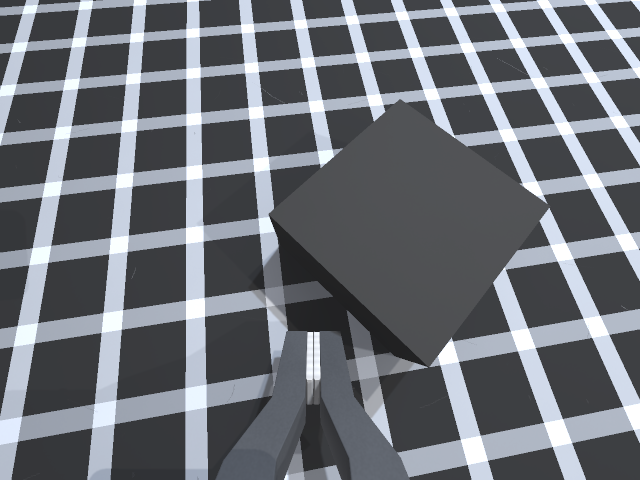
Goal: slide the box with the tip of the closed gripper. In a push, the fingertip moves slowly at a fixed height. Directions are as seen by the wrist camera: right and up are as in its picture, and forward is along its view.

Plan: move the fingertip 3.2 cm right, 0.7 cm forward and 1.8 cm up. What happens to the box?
It slides, and turns counterclockwise by about 20° (seen from above).
